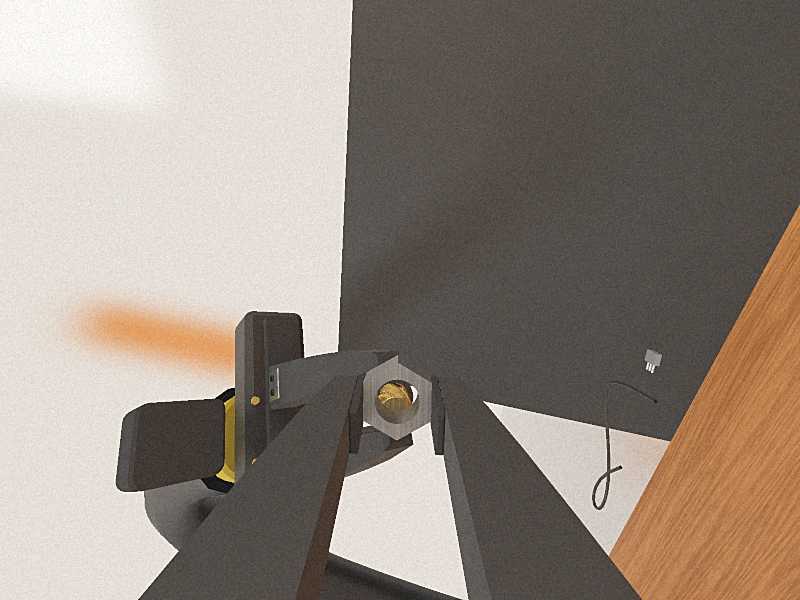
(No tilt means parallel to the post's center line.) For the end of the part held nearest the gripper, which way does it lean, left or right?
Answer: left
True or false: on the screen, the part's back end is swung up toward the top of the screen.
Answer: False
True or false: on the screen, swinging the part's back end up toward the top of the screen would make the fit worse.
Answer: False
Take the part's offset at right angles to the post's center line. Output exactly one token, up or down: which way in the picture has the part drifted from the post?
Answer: up
